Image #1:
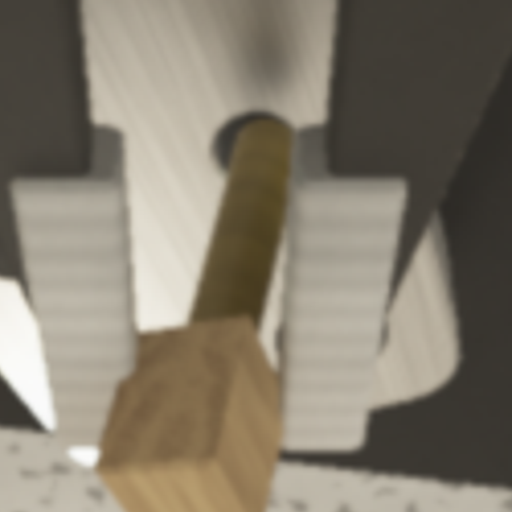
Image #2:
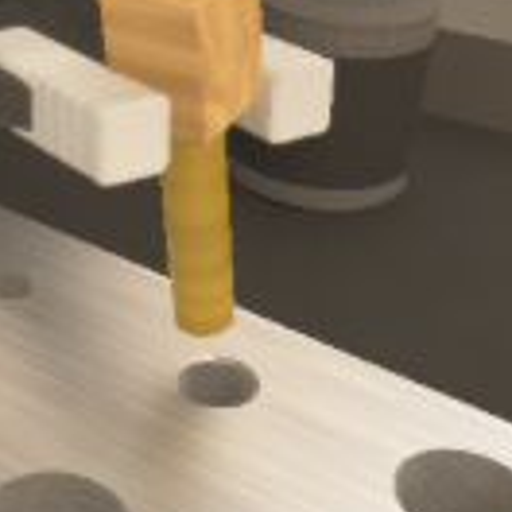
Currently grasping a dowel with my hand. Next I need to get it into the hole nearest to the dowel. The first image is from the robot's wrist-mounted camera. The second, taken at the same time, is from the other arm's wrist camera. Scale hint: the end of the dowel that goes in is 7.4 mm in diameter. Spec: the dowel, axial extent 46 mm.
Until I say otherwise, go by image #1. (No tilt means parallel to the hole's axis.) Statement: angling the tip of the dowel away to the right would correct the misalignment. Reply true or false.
false

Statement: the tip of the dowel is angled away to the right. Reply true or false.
true

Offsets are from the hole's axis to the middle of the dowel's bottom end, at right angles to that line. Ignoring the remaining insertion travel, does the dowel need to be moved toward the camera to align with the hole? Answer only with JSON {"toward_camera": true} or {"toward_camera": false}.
{"toward_camera": false}

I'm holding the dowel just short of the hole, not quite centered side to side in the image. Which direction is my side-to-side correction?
Leftward.

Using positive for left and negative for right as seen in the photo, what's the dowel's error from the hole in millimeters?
-2 mm

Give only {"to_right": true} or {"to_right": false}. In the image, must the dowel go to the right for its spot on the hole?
{"to_right": false}
